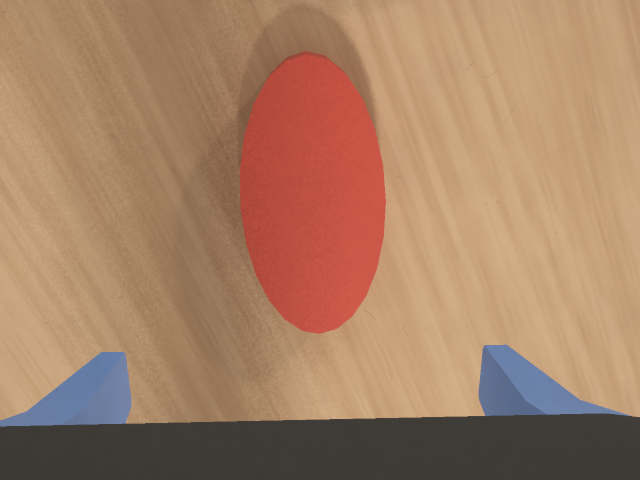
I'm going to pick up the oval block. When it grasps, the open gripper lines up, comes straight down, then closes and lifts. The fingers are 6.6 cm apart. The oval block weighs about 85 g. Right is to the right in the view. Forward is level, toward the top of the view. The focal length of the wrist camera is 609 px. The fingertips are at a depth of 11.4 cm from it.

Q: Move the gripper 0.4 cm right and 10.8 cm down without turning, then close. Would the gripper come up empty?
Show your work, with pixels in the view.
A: Open fingertips: (222, 209) and (408, 207)
Their height above the table: 2.6 cm
Way in: clear.
Between the pads: nothing. They close 0.3 cm short of it.
Answer: Yes

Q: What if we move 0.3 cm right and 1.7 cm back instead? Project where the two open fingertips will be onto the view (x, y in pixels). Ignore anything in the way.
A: (155, 454) and (489, 446)

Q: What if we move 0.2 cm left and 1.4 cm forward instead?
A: (110, 308) and (478, 302)
